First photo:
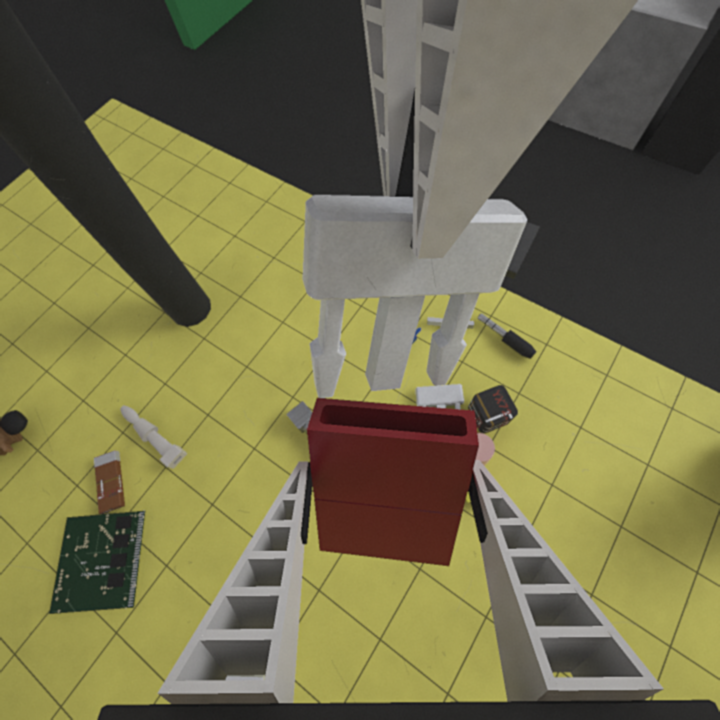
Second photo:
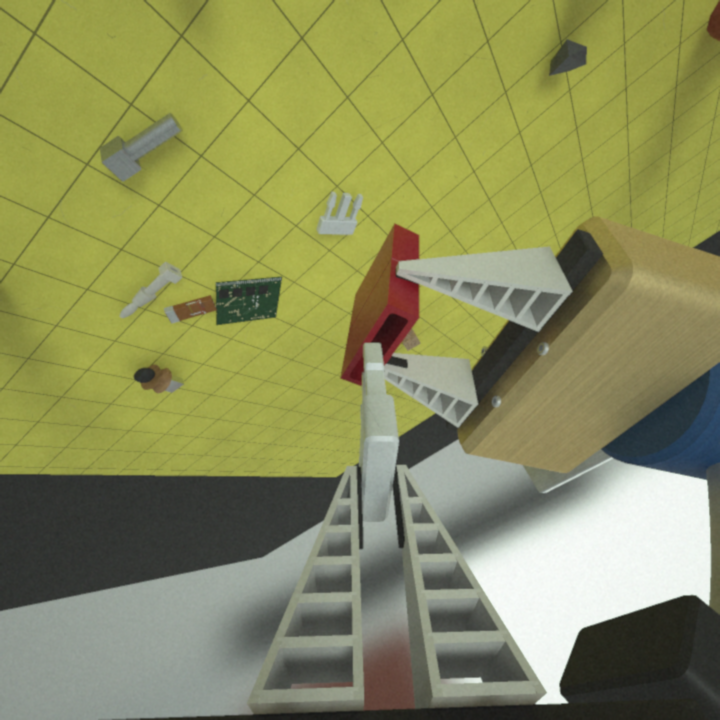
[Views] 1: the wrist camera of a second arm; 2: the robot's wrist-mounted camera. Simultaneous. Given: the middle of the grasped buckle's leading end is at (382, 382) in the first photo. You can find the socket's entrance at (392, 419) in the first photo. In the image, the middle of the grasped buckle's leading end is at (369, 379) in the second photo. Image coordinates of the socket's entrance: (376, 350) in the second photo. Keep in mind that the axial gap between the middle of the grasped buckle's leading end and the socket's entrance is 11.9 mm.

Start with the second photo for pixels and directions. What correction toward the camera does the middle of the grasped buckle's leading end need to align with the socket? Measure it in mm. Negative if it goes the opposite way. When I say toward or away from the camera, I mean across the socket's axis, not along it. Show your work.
The second photo: leading end at (369, 379), socket at (376, 350)
The first photo: leading end at (382, 382), socket at (392, 419)
Let g be the gap along the axis, d the offset away from the second photo's camera, and s the offset to the right in the second photo
s ≈ -1.3 mm
In the second photo it looks 10.3 mm out along the axis: 0.69 g + 0.72 d = 10.3
In the first photo it looks 8.7 mm out along the axis: 0.71 g - 0.24 d - 0.66 s = 8.7
Solving: g = 12.0 mm, d = 2.8 mm
Answer: 2.8

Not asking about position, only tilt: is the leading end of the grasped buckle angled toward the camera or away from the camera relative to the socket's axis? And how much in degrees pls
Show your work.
If it were straight, the grasped buckle would be seen about 48° from end-on
It's seen about 42° from end-on
Its back end leans 48 - 42 = 6° toward the camera, so its leading end points away from the camera
Answer: 6 degrees away

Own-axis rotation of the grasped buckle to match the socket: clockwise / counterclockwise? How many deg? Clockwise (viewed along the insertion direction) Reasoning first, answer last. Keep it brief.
Across its leading end, its midline runs from (361, 379) to (377, 379)
Matched to the socket, that would run from (362, 376) to (377, 381)
So it's rolled about 22° counterclockwise
Answer: 22 degrees clockwise
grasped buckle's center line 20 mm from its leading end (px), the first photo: (397, 315)
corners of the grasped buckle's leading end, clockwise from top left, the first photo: (313, 380), (438, 368), (447, 384), (318, 398)
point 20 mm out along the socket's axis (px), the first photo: (396, 356)
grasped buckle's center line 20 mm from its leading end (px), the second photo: (372, 421)
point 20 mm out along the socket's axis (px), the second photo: (372, 391)
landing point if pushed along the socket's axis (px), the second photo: (372, 355)
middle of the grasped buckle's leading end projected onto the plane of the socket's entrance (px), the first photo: (380, 418)
